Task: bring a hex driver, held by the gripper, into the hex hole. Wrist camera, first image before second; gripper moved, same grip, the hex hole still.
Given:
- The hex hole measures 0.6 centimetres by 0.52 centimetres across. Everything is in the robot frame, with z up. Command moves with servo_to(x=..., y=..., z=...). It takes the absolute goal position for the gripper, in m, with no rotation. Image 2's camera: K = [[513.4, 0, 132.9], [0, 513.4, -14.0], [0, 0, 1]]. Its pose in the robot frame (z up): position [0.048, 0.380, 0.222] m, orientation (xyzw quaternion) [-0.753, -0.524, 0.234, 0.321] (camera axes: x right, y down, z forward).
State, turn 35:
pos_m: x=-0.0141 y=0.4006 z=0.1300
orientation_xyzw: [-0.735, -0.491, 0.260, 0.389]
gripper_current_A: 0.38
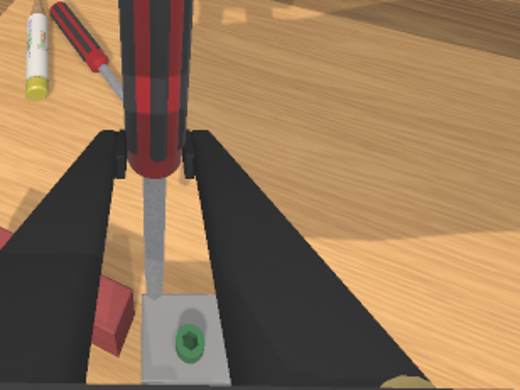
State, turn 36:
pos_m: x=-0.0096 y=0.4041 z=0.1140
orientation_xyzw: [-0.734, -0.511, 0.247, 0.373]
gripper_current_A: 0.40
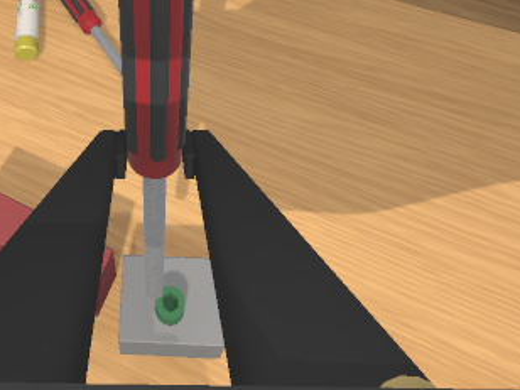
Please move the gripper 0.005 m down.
servo_to(x=-0.0096, y=0.4041, z=0.1090)

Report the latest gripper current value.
0.40 A
